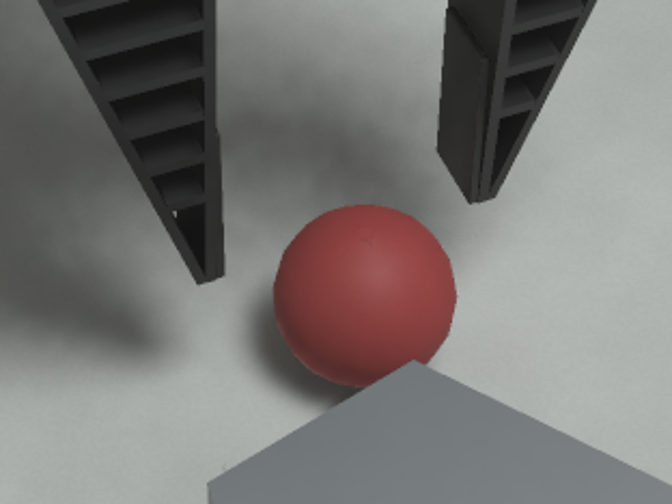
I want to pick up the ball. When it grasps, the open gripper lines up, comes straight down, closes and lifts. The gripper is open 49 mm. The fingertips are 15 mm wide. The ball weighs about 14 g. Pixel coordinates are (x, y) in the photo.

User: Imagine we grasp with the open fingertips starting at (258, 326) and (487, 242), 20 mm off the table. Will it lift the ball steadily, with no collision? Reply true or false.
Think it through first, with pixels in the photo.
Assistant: Way in: clear.
The fingers overlap it by 15 mm from their tips.
Width at the pads: 33 mm
Once gripped, the pads press on it about 10° from head-on.
Weight: about 14 g
Center of mass: (364, 295), 0 mm horizontally from the middle of where it's gripped
The pads can hold that.
Answer: true
